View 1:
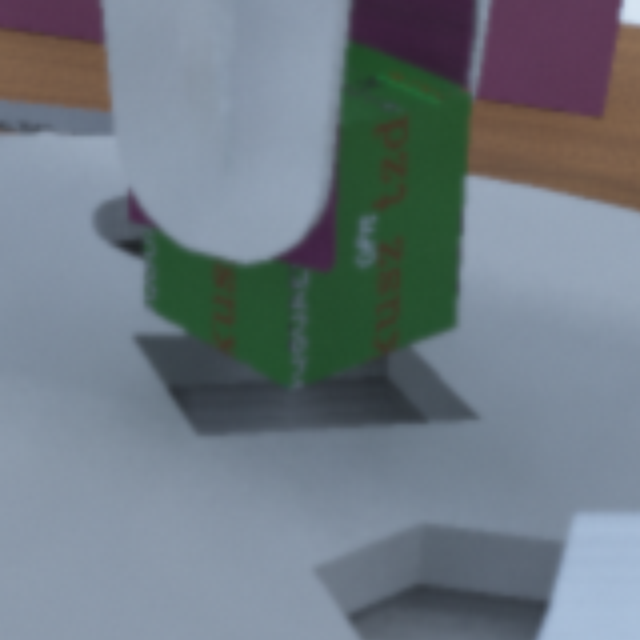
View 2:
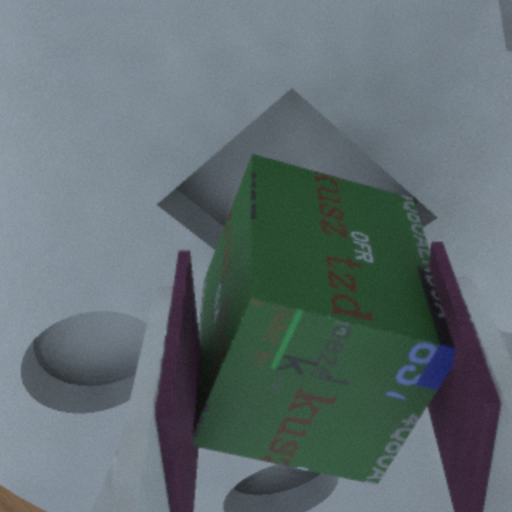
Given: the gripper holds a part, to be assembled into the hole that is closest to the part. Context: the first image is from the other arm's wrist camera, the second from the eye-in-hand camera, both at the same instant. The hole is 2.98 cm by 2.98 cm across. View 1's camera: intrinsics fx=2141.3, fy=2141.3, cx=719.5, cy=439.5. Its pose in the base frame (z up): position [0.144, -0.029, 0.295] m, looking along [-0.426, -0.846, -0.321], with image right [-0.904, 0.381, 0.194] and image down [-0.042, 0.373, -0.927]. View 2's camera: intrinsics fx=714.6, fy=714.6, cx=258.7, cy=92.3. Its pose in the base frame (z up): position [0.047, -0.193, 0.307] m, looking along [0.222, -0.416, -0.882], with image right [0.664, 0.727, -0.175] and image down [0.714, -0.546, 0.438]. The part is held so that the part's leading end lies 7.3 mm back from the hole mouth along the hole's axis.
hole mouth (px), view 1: [302, 376]
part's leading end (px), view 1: [302, 318]
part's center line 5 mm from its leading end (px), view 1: [303, 275]
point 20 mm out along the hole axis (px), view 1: [312, 196]
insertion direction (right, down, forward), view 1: [-0.12, 0.93, 0.36]
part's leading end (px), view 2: [304, 240]
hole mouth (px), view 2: [293, 211]
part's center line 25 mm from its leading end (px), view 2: [318, 388]
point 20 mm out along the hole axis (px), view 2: [281, 312]
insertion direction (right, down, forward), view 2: [0.12, -0.49, 0.86]
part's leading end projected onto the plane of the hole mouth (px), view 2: [307, 208]
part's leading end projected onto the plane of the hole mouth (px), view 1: [298, 383]
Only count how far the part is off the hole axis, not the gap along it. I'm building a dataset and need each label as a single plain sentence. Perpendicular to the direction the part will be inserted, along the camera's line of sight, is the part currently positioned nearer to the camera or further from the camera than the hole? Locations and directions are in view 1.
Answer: It is positioned nearer to the camera.
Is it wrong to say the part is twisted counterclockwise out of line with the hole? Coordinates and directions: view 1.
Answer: No
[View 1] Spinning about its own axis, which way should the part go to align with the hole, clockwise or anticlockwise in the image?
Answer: It should go clockwise.
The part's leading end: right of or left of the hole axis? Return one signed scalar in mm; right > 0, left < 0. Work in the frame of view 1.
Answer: -0.3
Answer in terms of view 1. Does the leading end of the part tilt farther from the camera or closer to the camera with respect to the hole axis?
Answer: farther
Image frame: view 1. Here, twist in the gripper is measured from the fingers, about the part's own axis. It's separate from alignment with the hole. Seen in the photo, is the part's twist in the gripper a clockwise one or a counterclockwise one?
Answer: It's a clockwise twist.
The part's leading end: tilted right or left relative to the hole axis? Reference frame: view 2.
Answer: left
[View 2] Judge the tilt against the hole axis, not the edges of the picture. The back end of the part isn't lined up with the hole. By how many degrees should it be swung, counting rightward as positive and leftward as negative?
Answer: -7°
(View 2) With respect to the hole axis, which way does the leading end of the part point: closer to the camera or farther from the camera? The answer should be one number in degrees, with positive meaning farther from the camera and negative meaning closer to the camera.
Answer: 3
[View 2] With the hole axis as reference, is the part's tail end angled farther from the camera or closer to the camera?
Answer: closer
